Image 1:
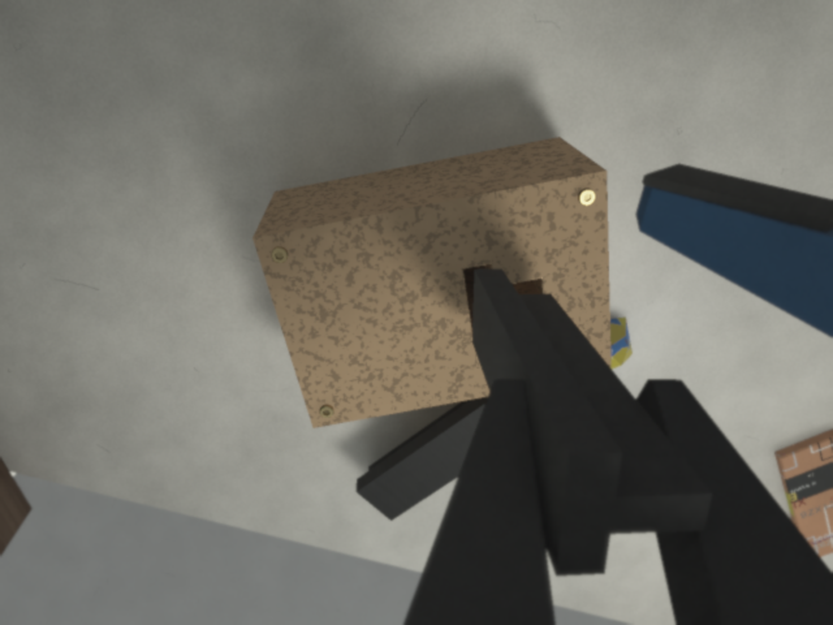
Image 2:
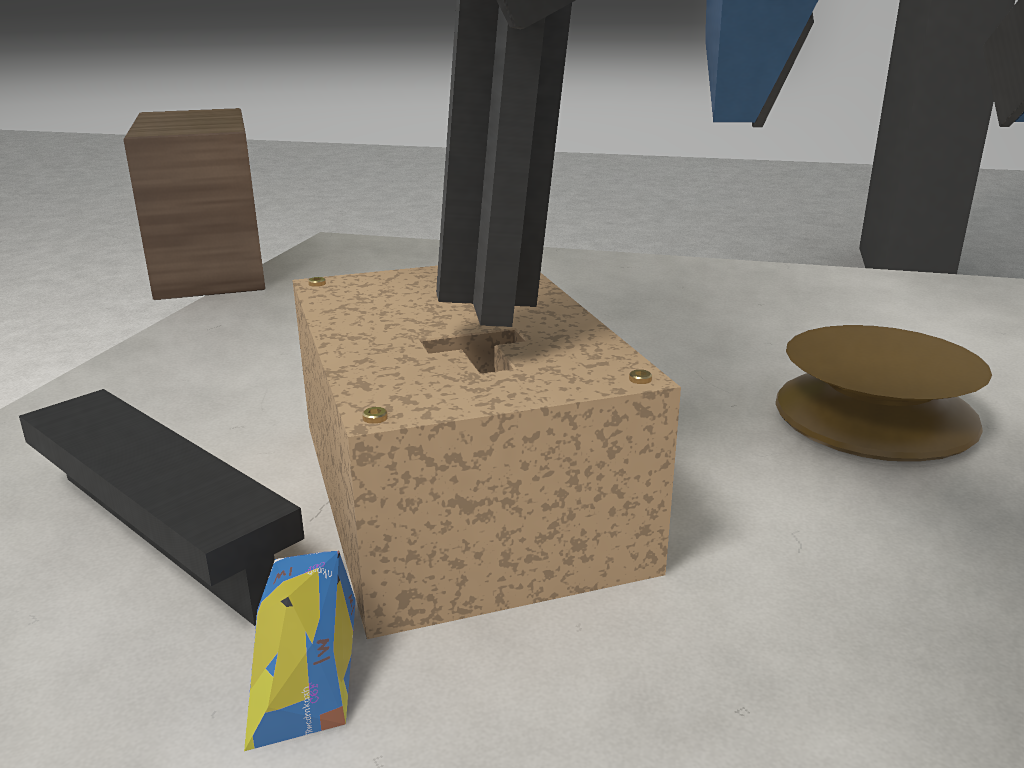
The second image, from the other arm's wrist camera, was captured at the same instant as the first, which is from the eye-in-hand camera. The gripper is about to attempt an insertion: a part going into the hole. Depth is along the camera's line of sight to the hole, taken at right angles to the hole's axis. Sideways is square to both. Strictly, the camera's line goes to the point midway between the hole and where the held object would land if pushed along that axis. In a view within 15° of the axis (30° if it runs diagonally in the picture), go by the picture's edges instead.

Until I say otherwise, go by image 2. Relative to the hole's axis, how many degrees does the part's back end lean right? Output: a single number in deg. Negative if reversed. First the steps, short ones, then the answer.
Leading end at [489, 309]
50 mm back along its center line: [515, 37]
If it were straight, that would be at [485, 36]
The difference has a component of 30.5 px right
At about 5.73 px/mm, that's 30.5 / 5.73 = 5.3 mm
Its back end leans asin(5.3 / 50) = 6° that way, so its leading end points left
Answer: 6
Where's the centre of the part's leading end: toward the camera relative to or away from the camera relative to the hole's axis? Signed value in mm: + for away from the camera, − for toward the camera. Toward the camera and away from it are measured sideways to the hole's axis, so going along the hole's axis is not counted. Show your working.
Image 2: leading end at [489, 309], hole at [482, 351]
Image 1: leading end at [511, 305], hole at [505, 296]
Let g be the gap along the axis, d the offset away from image 2's camera, and s the offset to the right in image 2
s ≈ 1.6 mm
In image 2 it looks 8.3 mm out along the axis: 0.93 g + 0.38 d = 8.3
In image 1 it looks 0.5 mm across the axis (right is positive): -0.84 d + 0.54 s = 0.5
Solving: g = 8.7 mm, d = 0.4 mm
Answer: 0.4
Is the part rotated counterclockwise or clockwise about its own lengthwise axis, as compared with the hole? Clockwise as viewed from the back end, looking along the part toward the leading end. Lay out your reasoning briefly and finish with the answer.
Across its leading end, its midline runs from [439, 306] to [539, 311]
Matched to the hole, that would run from [441, 309] to [536, 309]
So it's rolled about 10° clockwise
Answer: clockwise
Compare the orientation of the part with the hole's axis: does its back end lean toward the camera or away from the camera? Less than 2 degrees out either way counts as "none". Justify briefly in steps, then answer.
If it were straight, the part would be seen about 71° from end-on
It's seen about 72° from end-on
Its back end leans 72 - 71 = 1° away from the camera, so its leading end points toward the camera
Answer: none
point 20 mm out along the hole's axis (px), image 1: [521, 332]
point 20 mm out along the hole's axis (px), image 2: [480, 254]
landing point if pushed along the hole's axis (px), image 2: [490, 350]
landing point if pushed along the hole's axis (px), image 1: [504, 291]
